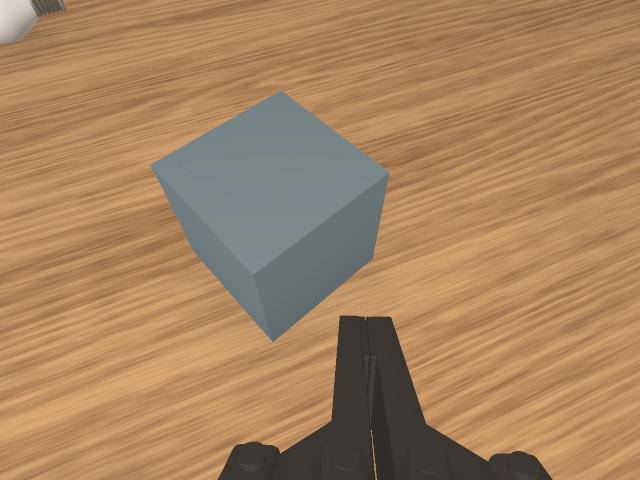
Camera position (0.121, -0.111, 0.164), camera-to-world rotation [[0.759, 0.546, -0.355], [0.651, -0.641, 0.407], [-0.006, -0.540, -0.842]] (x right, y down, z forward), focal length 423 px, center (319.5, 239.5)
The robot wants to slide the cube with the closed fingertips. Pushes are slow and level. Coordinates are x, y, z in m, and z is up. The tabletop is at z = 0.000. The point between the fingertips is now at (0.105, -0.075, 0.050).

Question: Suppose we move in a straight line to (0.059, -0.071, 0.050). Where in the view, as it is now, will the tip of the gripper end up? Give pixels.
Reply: (255, 250)

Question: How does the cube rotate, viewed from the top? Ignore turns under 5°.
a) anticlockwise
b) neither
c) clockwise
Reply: c

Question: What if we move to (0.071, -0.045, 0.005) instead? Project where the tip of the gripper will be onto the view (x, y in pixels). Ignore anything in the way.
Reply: (334, 280)

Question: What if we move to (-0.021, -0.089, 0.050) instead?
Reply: (65, 160)

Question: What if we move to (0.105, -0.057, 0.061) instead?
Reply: (406, 288)

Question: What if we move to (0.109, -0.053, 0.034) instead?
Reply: (410, 323)
